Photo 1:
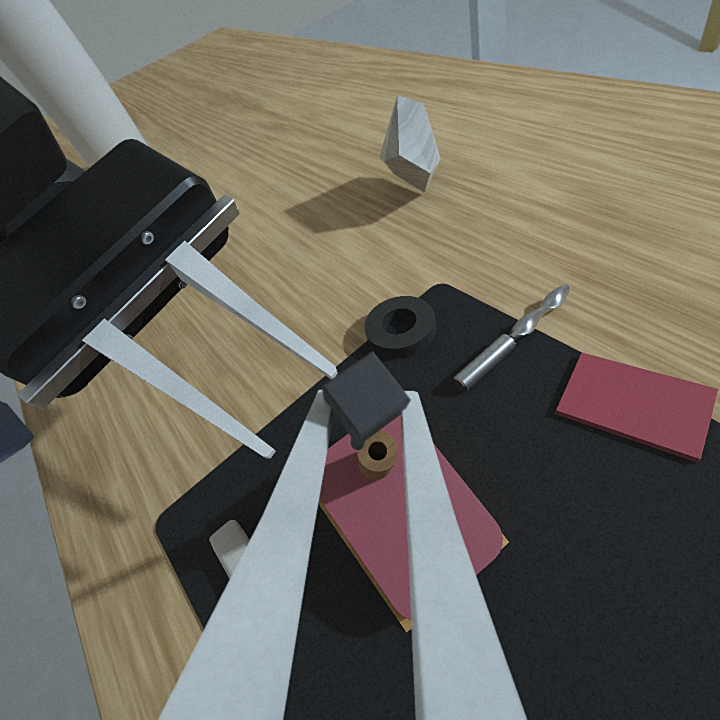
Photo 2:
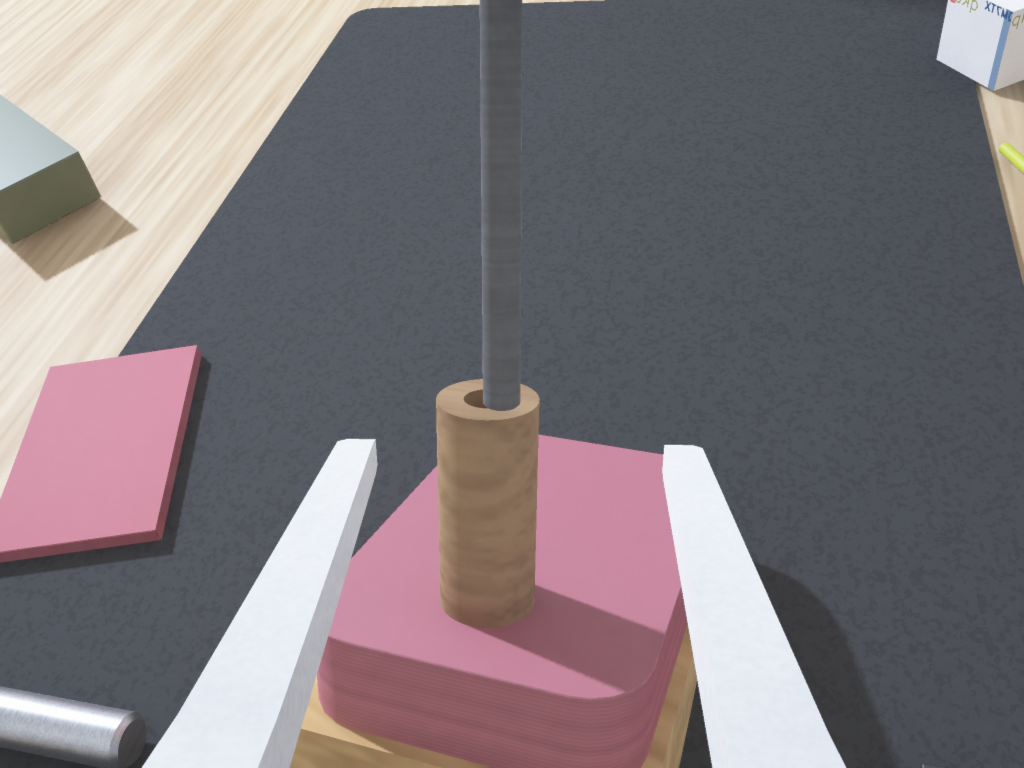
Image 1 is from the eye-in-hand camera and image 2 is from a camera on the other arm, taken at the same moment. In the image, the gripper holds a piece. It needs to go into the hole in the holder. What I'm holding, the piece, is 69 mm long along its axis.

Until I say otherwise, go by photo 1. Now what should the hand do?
Swing the piece's tail end 2 deg to the left, pivoting on its leading end. Move the piece 7.1 mm to the right and 2.3 mm toward the bottom of the picture. Then push it straight in.

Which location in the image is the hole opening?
(377, 450)

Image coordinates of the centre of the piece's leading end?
(357, 443)

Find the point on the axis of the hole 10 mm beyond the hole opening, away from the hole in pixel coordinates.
(378, 446)

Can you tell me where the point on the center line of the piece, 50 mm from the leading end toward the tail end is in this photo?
(362, 412)

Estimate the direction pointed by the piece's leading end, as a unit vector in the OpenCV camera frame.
[-0.04, 0.32, 0.95]

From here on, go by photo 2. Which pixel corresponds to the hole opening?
(487, 398)

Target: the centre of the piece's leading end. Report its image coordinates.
(501, 405)

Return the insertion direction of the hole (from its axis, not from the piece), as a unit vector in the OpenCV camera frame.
[-0.01, 0.92, 0.38]

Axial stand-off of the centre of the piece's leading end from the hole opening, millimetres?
2.2 mm

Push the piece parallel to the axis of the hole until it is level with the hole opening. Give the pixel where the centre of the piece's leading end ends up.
(501, 420)

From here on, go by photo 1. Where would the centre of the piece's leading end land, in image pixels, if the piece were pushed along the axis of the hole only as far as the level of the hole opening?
(357, 444)

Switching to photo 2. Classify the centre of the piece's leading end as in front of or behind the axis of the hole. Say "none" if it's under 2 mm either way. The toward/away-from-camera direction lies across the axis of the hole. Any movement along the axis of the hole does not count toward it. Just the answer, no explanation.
In front

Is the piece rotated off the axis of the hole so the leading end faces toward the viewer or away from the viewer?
Toward

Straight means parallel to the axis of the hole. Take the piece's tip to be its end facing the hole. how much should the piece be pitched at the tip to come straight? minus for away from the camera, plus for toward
-2°

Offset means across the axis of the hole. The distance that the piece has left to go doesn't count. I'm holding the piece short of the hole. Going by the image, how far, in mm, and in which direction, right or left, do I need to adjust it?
1.9 mm, left
